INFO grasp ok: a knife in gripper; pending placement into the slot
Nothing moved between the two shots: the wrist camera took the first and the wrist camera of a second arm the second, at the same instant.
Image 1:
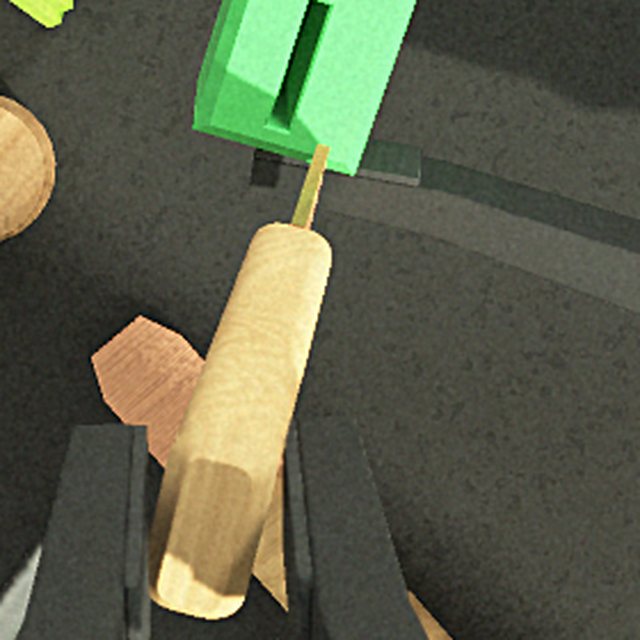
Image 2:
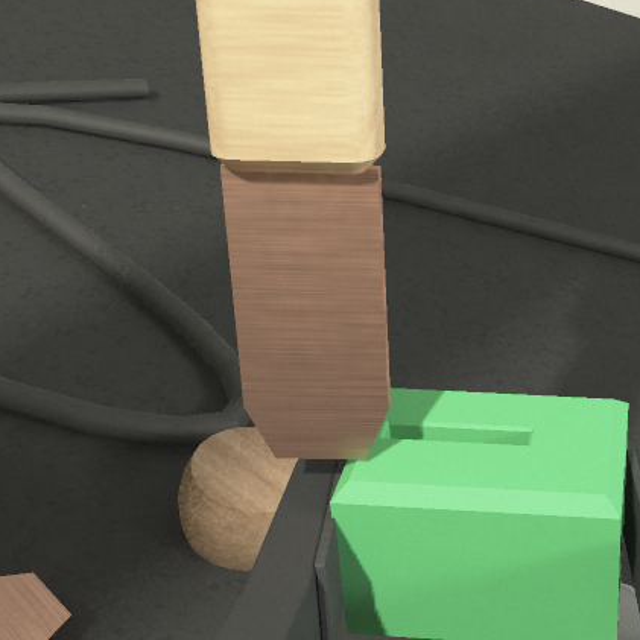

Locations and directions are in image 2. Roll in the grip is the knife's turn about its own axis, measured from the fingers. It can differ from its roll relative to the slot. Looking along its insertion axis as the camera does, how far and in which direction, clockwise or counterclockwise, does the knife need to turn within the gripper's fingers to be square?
It needs to turn 13° counterclockwise in the fingers.
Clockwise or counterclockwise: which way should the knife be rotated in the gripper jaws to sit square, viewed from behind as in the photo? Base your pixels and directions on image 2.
Counterclockwise
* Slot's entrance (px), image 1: [298, 66]
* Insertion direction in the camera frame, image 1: [-0.05, -0.36, 0.93]
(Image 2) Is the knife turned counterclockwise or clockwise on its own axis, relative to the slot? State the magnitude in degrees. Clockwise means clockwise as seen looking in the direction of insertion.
5 deg counterclockwise
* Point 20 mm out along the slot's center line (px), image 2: [450, 313]
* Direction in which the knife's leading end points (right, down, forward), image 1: [0.08, -0.31, 0.95]
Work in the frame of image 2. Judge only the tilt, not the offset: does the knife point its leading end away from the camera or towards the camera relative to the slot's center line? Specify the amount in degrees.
8 deg towards
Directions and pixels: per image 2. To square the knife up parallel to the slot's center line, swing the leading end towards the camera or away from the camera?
Away
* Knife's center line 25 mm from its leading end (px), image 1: [295, 246]
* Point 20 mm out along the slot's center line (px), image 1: [301, 111]
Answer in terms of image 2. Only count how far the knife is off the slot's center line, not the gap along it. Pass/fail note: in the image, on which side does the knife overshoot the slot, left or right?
Left
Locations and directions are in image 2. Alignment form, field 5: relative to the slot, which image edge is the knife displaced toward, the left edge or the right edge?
Left edge
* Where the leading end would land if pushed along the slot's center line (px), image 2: [322, 462]
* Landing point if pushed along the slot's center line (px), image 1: [314, 184]
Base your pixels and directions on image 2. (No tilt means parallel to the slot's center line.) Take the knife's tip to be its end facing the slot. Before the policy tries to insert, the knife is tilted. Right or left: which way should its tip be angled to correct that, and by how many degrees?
Right, 3 degrees
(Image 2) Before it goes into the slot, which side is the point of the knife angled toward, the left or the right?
It's angled toward the left.
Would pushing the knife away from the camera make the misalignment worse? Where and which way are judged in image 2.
No
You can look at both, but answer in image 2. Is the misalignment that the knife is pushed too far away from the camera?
No
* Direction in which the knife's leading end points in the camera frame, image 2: [-0.03, 0.93, 0.37]
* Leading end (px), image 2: [321, 457]
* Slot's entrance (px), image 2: [457, 432]
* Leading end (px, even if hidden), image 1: [314, 186]
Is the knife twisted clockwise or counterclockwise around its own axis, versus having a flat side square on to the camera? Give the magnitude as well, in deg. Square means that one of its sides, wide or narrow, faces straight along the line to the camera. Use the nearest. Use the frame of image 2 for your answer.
14 deg clockwise
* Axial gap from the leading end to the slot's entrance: 0.9 mm
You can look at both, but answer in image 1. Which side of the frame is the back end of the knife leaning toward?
Left
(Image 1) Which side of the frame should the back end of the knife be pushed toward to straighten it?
Right
